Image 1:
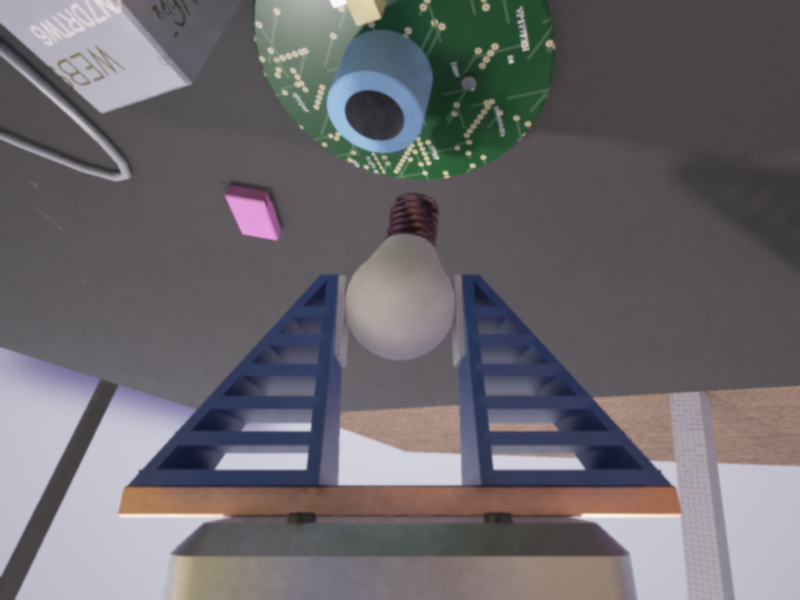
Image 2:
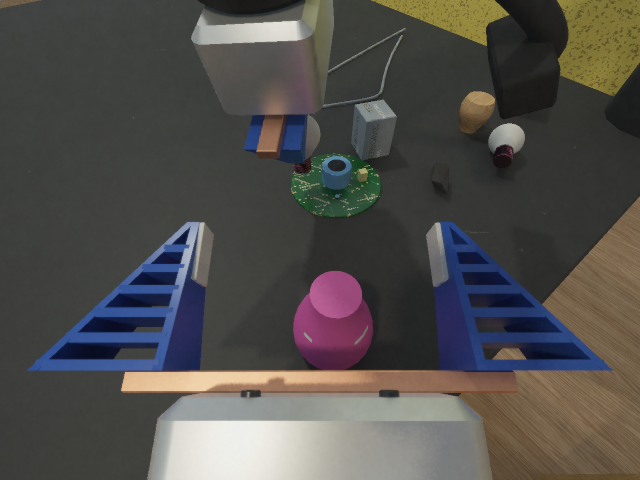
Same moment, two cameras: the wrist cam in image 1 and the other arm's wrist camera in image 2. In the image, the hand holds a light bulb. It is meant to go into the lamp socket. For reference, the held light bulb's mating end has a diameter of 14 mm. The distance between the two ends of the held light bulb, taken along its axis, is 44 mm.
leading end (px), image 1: (415, 208)
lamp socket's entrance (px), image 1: (374, 116)
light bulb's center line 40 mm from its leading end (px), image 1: (394, 339)
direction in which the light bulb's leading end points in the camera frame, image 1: [0.15, -0.88, 0.45]
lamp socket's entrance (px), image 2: (336, 165)
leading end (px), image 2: (302, 168)
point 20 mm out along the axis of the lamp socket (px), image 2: (338, 143)
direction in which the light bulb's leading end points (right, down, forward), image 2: [0.00, 0.56, 0.83]
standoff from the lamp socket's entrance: 5 mm
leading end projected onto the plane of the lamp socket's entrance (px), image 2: (302, 173)
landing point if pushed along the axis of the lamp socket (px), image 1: (418, 195)
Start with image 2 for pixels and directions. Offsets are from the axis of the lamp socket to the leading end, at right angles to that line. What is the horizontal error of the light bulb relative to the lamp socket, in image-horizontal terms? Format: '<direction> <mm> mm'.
left 27 mm
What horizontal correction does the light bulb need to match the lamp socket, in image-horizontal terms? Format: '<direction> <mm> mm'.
right 27 mm
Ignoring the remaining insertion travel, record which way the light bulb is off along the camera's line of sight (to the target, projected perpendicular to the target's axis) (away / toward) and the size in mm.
Toward, 9 mm
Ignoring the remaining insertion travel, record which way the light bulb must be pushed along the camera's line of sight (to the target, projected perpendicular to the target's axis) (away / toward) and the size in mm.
Away, 9 mm
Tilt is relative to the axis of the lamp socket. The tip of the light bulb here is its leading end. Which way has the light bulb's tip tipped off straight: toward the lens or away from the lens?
Away from the lens, by 2°.
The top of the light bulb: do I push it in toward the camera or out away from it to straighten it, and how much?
Out away from the camera, 2 degrees
